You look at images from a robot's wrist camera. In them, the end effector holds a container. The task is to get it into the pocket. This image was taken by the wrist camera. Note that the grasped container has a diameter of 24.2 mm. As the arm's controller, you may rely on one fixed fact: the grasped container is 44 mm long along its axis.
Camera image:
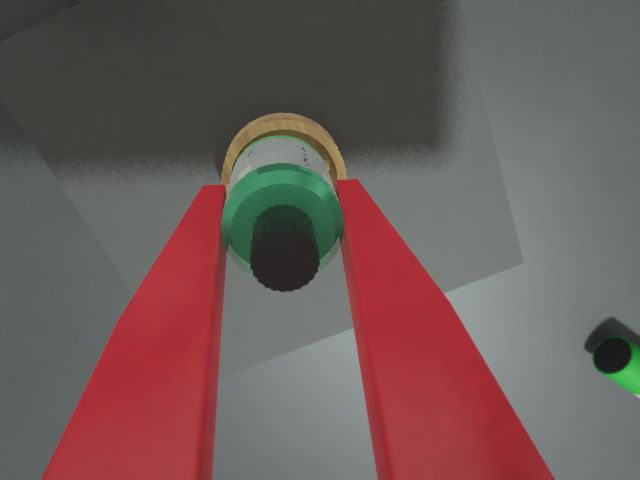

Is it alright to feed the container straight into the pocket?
Yes. It's lined up and straight, so slide it straight in.
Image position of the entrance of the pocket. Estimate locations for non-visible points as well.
(284, 183)
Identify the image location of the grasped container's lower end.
(280, 181)
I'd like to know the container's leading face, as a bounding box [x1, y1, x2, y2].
[239, 141, 320, 219]
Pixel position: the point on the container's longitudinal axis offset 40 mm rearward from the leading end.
(284, 252)
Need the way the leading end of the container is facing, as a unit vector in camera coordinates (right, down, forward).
[-0.07, -0.44, 0.90]
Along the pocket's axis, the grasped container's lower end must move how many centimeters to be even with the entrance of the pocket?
0.2 cm
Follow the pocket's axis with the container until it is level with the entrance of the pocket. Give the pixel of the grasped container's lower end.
(280, 179)
